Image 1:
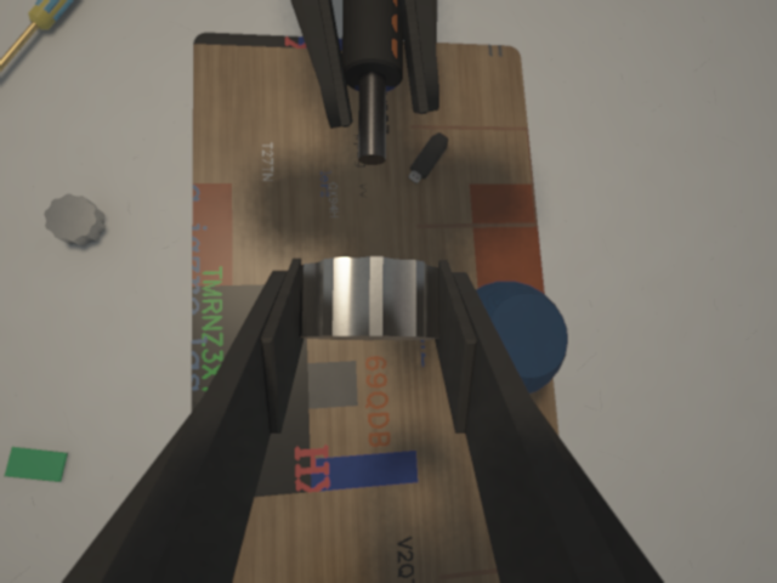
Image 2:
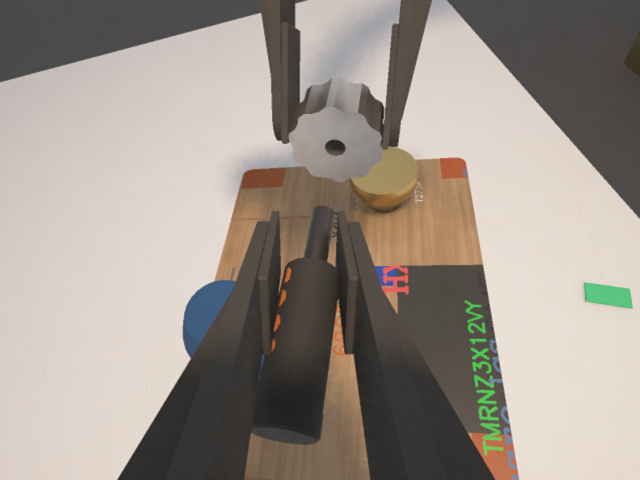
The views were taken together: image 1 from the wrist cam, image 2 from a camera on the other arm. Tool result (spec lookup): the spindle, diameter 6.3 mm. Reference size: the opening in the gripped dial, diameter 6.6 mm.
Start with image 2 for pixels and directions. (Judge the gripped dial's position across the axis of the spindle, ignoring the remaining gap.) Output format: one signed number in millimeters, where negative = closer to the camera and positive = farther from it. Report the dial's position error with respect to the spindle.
-2
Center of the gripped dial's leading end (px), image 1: (370, 270)
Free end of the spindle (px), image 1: (371, 160)
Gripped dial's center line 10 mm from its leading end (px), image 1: (369, 316)
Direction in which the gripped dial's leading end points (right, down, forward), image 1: [0.01, -0.99, 0.13]
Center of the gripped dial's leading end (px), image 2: (335, 147)
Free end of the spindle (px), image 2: (323, 213)
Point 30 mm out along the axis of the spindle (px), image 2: (336, 143)
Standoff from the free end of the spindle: 26 mm
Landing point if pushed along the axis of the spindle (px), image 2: (324, 209)
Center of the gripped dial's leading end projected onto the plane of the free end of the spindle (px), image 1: (370, 157)
